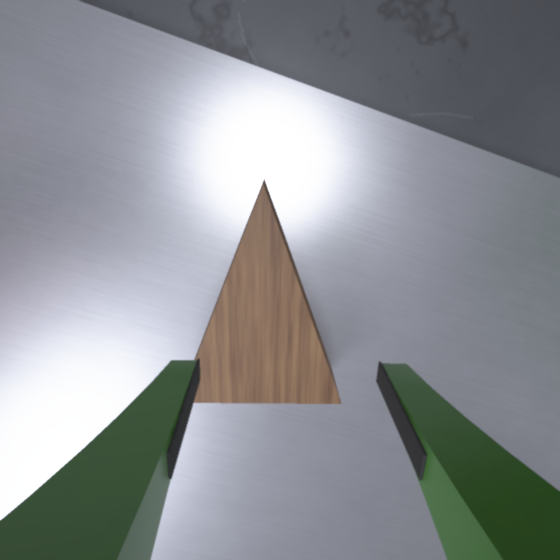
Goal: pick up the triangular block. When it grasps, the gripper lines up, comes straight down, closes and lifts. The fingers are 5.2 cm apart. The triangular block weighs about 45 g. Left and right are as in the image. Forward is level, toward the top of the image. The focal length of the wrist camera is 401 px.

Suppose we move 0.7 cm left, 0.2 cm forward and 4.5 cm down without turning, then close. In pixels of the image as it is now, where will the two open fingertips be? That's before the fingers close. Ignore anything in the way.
(200, 302) and (331, 305)

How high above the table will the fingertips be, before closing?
1.6 cm

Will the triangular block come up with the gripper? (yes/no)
yes

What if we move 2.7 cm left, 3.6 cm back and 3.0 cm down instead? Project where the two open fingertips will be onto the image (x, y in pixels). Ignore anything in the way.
(150, 408) and (283, 409)

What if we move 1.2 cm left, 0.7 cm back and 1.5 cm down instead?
(172, 362) and (327, 364)

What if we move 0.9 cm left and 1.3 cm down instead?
(179, 346) and (339, 349)

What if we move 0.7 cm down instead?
(204, 355) and (371, 358)
